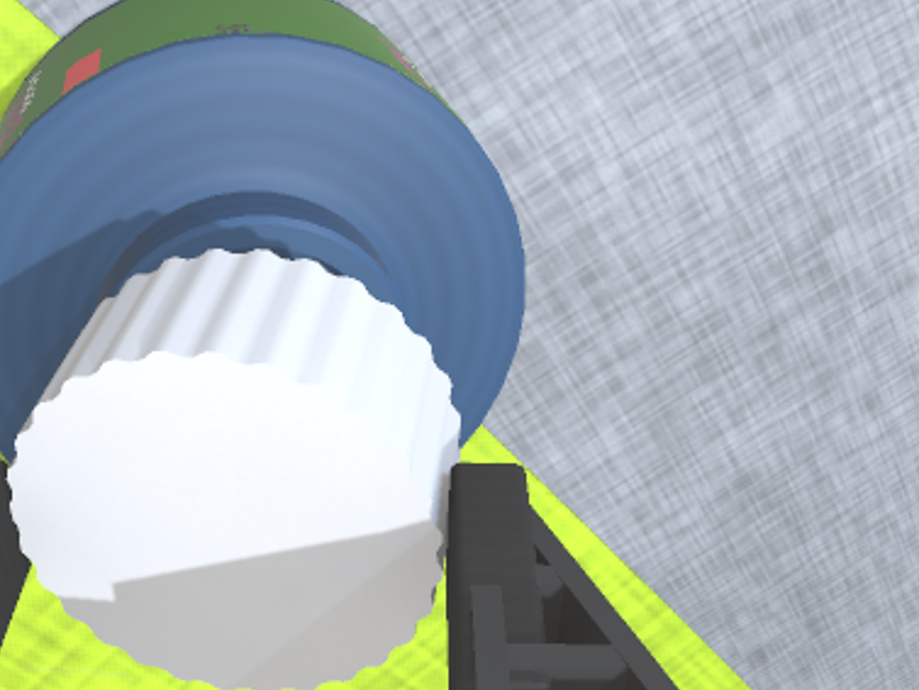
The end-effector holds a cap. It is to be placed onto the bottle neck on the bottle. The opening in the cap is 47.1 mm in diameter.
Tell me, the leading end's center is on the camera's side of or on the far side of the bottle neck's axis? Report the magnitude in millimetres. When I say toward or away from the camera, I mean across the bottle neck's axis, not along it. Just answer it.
1.7 mm to the camera's side
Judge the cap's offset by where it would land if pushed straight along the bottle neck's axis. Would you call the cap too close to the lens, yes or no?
Yes
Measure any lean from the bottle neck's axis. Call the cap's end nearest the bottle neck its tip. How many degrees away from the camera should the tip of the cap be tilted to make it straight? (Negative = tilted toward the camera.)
2°
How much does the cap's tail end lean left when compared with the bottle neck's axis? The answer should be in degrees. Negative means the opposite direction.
+19
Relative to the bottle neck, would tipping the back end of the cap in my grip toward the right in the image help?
Yes
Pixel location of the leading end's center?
[259, 427]
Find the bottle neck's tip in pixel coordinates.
[253, 369]
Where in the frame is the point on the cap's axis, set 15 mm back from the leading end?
[232, 503]
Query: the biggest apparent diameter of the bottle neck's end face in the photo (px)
310
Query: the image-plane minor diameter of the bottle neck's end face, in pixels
269
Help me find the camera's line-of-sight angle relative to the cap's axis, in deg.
39
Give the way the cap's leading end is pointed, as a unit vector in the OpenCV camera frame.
[0.12, -0.68, 0.72]
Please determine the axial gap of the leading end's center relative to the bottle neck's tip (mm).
18.1
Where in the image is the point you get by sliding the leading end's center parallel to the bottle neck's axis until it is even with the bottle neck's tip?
[246, 360]
